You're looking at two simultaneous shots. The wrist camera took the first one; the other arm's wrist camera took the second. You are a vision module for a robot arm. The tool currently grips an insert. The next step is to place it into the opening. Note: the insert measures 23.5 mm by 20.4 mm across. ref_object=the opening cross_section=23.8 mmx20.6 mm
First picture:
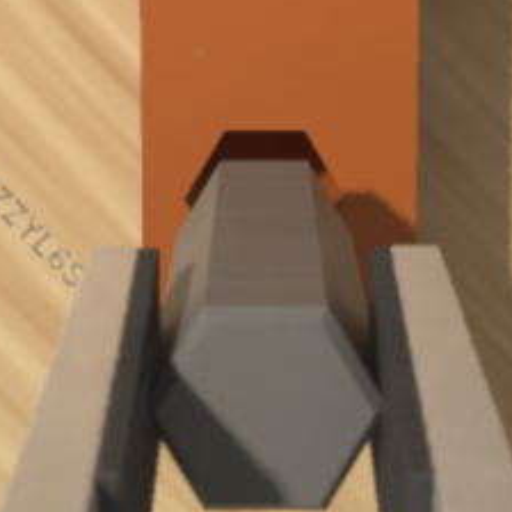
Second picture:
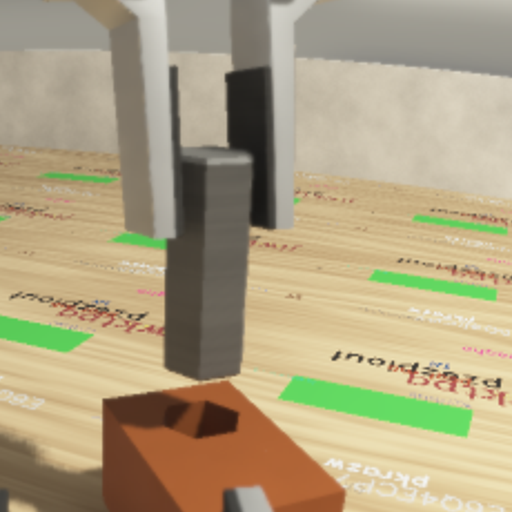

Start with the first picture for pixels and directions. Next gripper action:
It's lined up and straight, so guide it straight in.
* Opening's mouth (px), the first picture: x=264, y=199
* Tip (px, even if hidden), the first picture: x=264, y=232
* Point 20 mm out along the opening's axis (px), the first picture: x=264, y=241
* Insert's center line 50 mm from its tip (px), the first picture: x=265, y=382
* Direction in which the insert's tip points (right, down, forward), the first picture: [0.00, -0.10, 0.99]
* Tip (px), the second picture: x=203, y=365
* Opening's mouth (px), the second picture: x=201, y=418
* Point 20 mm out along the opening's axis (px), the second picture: x=204, y=352
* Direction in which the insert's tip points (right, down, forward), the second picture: [0.00, 0.93, 0.36]
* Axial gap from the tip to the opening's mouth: 16.1 mm
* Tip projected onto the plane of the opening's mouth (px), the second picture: x=201, y=418
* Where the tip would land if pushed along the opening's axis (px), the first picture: x=264, y=199
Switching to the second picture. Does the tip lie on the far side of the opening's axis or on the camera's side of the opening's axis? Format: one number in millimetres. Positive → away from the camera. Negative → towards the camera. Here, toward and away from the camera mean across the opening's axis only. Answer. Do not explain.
0.1
